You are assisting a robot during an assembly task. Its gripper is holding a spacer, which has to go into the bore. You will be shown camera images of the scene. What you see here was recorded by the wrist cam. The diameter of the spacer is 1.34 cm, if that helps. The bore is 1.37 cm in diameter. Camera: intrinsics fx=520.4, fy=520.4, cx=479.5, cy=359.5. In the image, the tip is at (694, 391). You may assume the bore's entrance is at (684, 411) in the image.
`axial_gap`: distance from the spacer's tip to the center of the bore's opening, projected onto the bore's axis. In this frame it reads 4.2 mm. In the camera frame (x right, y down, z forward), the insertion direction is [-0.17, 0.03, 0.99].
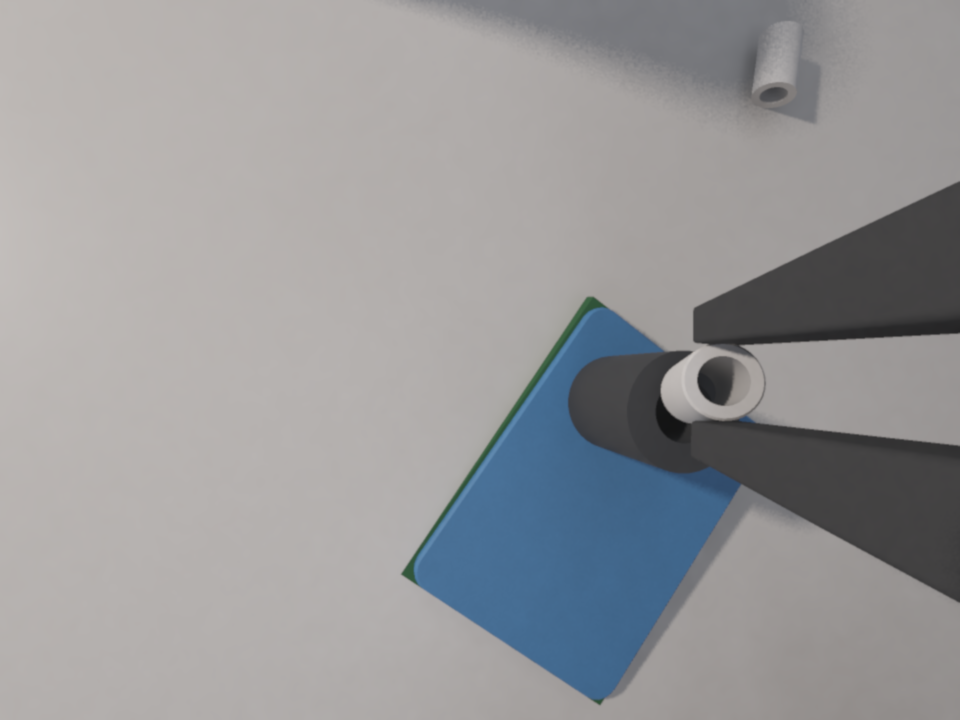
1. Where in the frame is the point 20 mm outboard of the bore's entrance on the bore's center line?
(746, 419)

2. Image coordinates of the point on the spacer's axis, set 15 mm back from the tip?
(712, 384)

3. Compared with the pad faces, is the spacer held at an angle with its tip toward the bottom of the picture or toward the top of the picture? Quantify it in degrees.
6° down

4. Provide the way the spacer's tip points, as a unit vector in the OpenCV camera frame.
[0.18, 0.14, 0.97]

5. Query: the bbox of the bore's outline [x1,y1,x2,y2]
[655, 380, 713, 443]

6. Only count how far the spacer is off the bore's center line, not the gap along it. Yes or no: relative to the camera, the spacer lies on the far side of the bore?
No

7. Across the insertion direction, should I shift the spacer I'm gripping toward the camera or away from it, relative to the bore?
I should shift it away from the camera.

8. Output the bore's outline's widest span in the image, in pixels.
63

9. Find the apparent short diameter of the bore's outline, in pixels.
57

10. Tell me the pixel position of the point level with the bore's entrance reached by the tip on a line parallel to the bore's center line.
(683, 391)

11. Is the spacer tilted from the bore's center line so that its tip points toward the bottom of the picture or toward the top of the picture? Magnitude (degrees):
5° down

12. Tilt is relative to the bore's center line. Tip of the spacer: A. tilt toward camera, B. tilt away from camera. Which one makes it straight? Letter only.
A

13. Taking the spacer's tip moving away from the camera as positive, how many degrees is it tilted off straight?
21°
